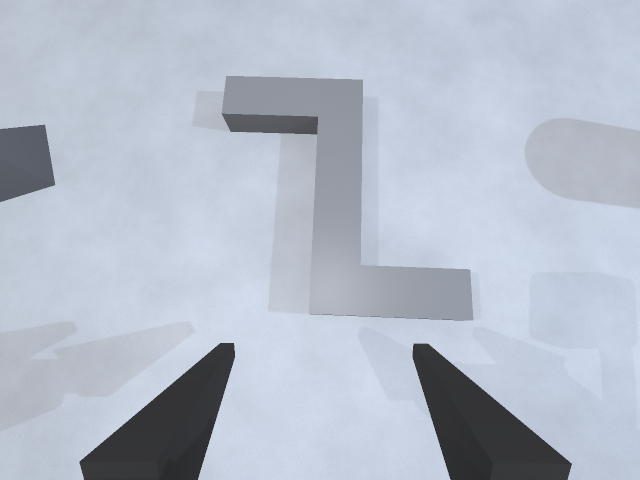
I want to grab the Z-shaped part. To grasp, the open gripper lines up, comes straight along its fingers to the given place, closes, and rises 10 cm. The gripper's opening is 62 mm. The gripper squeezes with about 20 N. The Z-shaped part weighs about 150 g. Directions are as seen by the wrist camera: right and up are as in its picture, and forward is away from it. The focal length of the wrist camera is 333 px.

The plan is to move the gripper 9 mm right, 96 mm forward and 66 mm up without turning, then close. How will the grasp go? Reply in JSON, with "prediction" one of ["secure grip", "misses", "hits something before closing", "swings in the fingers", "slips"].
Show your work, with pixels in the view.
Open fingertips: (286, 195) and (384, 195)
Their height above the table: 11 mm
Way in: clear.
The fingers overlap it by 14 mm from their tips.
Width at the pads: 28 mm
Once gripped, the pads press on it head-on.
Weight: about 150 g
Center of mass: (337, 193)
The pads can hold that.
Answer: {"prediction": "secure grip"}

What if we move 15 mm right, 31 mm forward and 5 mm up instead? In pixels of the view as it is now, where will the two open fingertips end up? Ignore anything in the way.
(286, 315) and (426, 315)

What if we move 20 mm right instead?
(290, 349) and (469, 349)
